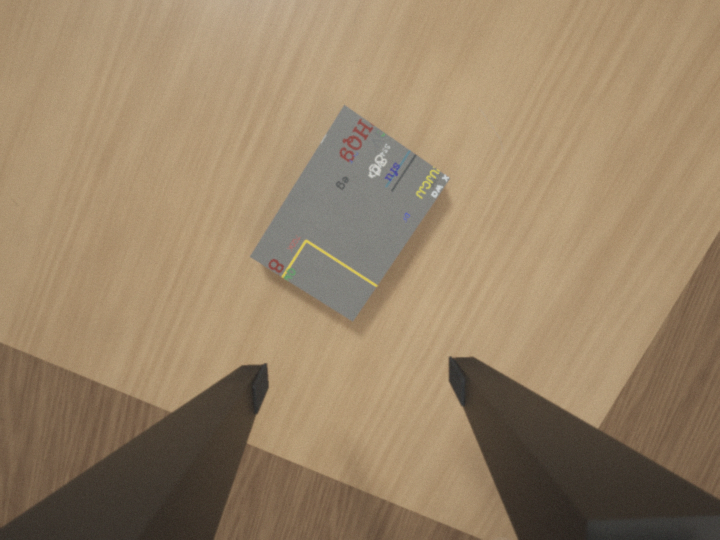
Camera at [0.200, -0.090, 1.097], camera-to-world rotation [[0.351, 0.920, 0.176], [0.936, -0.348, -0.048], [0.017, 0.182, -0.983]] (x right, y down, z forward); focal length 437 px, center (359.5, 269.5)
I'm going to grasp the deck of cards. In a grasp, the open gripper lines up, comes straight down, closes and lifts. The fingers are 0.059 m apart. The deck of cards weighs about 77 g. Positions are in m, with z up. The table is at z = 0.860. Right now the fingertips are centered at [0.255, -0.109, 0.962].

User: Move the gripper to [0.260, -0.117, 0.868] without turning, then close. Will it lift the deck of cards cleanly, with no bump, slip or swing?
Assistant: No.
